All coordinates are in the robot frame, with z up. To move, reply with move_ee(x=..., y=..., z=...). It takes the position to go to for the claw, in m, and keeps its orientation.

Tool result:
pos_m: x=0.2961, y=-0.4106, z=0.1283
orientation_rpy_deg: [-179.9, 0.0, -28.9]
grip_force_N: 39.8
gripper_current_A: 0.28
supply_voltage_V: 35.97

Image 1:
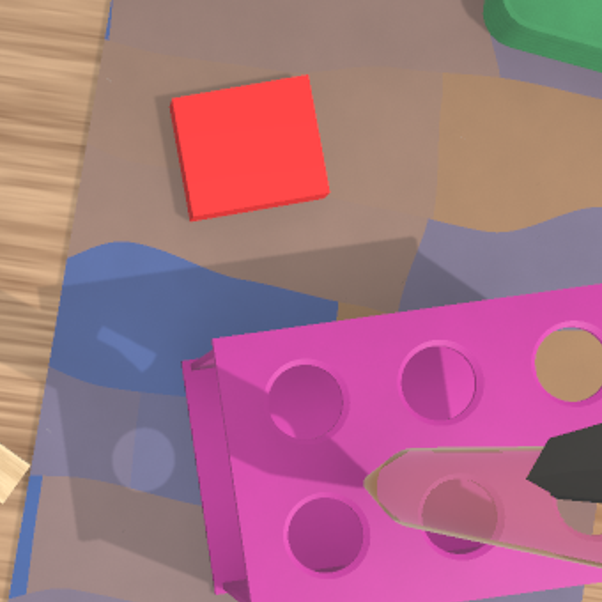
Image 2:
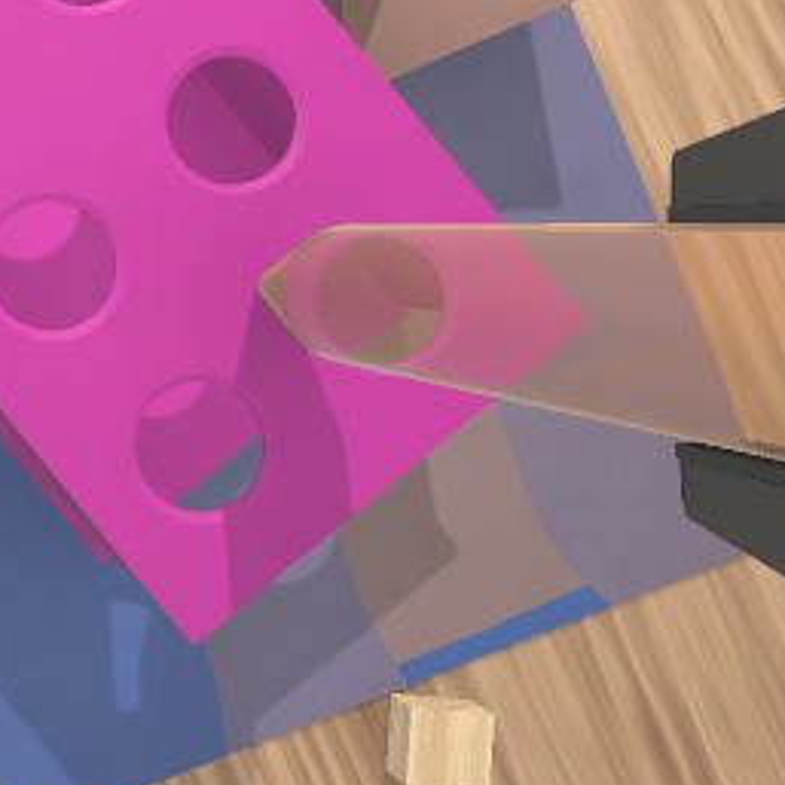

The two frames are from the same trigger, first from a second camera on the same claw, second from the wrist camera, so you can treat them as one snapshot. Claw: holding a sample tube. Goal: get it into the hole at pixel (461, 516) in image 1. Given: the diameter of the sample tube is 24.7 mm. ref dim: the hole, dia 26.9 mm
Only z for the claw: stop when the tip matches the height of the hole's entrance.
move_ee(x=0.2961, y=-0.4106, z=0.1262)
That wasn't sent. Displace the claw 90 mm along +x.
move_ee(x=0.3861, y=-0.4106, z=0.1283)
